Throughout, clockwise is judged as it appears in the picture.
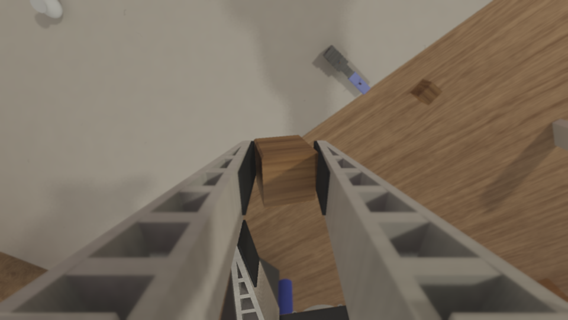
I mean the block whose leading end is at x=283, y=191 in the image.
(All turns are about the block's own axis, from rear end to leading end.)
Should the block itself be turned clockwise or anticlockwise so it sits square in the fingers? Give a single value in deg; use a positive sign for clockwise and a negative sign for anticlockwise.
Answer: 15
